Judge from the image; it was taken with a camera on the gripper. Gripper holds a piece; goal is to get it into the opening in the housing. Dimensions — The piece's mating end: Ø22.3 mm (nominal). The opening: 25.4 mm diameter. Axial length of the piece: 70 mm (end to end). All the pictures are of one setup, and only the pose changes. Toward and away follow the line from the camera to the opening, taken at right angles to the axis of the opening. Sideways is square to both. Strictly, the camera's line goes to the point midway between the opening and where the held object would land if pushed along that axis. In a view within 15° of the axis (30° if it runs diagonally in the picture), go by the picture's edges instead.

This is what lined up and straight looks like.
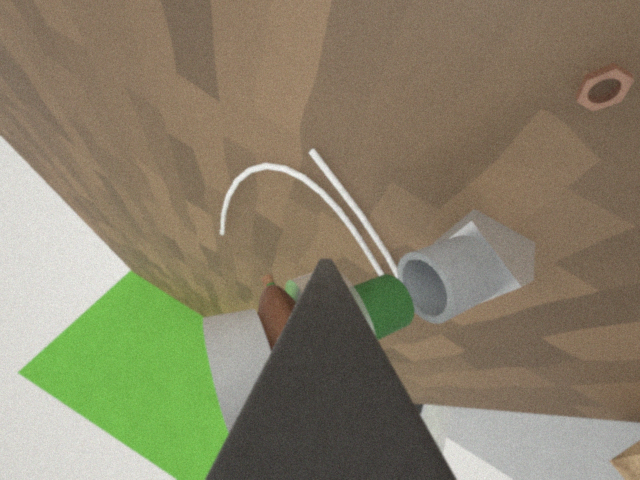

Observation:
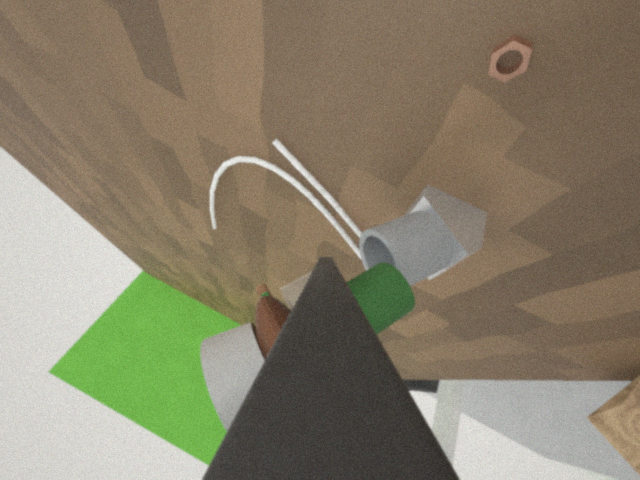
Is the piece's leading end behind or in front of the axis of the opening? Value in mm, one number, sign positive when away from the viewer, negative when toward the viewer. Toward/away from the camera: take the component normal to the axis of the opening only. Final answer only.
-14
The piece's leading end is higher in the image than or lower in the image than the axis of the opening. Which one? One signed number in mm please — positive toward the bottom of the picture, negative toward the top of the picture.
12
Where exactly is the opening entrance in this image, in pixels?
(378, 261)

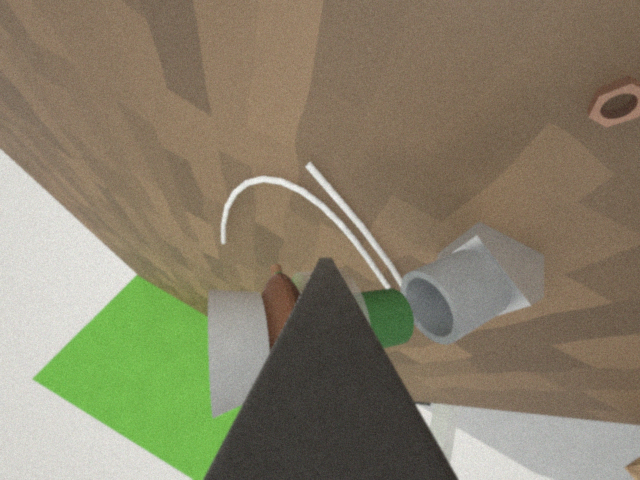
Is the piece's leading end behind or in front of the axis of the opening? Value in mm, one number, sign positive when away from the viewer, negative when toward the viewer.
2
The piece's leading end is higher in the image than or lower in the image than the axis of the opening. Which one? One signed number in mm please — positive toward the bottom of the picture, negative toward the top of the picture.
-3
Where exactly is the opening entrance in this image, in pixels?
(426, 307)

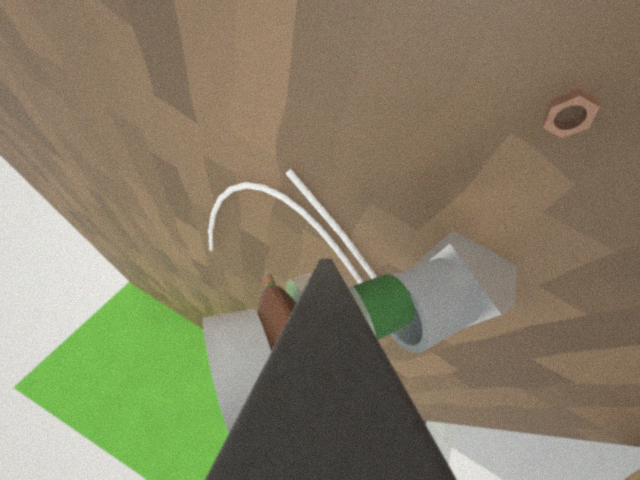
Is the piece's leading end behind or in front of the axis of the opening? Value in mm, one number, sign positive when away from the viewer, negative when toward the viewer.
-4
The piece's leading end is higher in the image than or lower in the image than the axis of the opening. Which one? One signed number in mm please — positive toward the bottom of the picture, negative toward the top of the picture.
-6
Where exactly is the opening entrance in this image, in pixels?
(398, 314)

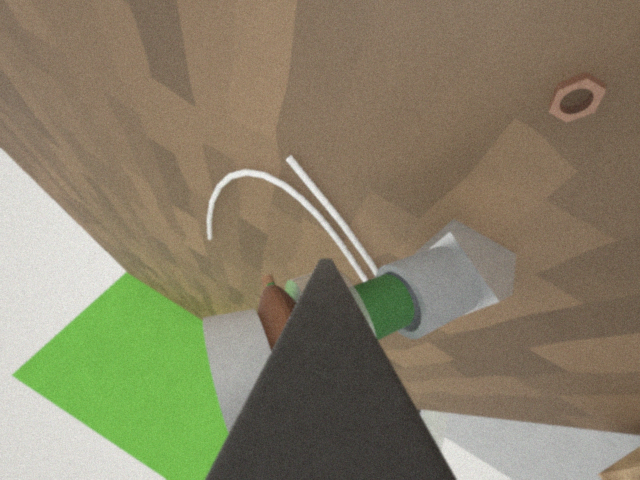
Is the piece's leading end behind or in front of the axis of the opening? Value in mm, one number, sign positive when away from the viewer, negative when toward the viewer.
-2
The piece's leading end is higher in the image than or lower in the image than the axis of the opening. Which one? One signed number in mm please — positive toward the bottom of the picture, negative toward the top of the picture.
-1
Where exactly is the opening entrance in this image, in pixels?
(397, 301)
